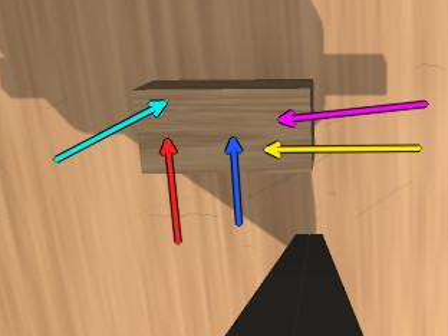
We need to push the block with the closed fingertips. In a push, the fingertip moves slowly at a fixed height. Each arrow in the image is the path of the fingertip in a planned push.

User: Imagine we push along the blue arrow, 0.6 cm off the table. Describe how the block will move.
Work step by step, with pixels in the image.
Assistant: The push goes from (239, 223) to (233, 139).
In the image, it goes mostly up.
The center of mass is at (230, 124).
The push's line passes through the center of mass.
Pushing up, through the center of mass, slides it with almost no turn.
Answer: It slides along with almost no turn.
